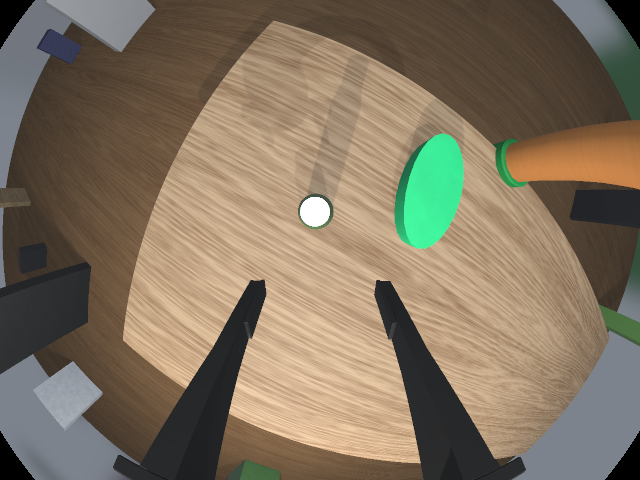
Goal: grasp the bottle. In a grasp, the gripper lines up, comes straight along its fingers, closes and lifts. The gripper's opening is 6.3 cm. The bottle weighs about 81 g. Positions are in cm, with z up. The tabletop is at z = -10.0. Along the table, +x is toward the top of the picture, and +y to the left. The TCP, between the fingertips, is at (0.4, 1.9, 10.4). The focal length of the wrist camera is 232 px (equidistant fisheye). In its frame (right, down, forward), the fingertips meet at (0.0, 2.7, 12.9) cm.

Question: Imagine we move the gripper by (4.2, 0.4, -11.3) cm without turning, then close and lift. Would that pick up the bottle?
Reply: Yes.

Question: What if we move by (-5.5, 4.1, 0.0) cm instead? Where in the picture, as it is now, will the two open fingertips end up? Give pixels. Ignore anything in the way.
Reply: (216, 356) and (306, 364)

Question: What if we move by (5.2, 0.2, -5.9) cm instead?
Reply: (278, 199) and (357, 199)

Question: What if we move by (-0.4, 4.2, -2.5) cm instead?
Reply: (218, 277) and (304, 281)

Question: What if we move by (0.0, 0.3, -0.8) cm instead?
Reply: (264, 282) and (367, 283)

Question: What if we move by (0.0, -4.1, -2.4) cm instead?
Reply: (334, 275) and (421, 274)

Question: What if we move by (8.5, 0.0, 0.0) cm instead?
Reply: (264, 137) and (376, 138)

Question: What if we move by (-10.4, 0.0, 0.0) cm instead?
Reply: (279, 409) and (361, 410)

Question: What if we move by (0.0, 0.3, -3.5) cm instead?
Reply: (272, 271) and (360, 271)
